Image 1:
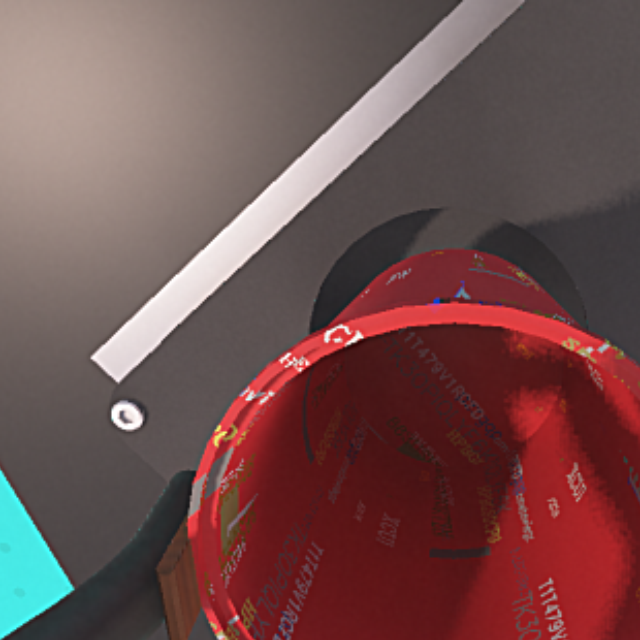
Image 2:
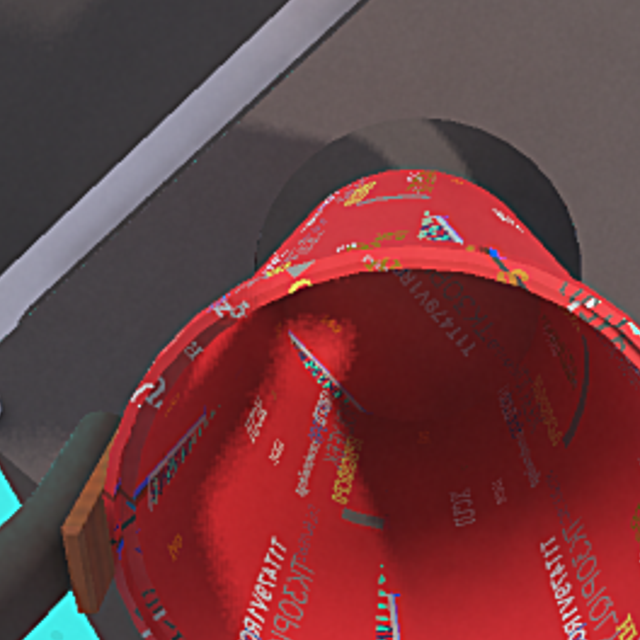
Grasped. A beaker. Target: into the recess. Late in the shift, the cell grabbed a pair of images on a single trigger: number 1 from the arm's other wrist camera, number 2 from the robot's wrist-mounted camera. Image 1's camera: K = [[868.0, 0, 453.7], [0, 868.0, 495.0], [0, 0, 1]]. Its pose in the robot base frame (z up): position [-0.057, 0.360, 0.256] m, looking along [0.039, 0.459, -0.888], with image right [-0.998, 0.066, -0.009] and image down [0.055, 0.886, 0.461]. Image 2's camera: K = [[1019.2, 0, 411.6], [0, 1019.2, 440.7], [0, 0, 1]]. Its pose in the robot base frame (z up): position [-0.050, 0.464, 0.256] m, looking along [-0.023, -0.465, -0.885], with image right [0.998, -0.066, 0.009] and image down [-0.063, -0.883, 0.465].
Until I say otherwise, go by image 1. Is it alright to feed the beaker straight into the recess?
Yes. It's lined up and straight, so push it straight in.
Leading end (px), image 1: [454, 365]
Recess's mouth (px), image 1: [448, 353]
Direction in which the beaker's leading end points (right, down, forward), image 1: [0.00, -0.46, 0.89]
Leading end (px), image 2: [412, 304]
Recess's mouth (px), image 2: [418, 286]
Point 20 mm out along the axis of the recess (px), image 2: [420, 333]
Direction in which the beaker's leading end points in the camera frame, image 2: [0.00, -0.46, 0.89]
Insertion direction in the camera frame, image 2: [-0.01, -0.47, 0.89]
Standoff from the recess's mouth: 0.007 m
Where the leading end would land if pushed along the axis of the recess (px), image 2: [411, 288]
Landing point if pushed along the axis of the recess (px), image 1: [454, 352]
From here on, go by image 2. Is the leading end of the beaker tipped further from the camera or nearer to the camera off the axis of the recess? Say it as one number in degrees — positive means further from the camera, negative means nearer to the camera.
0
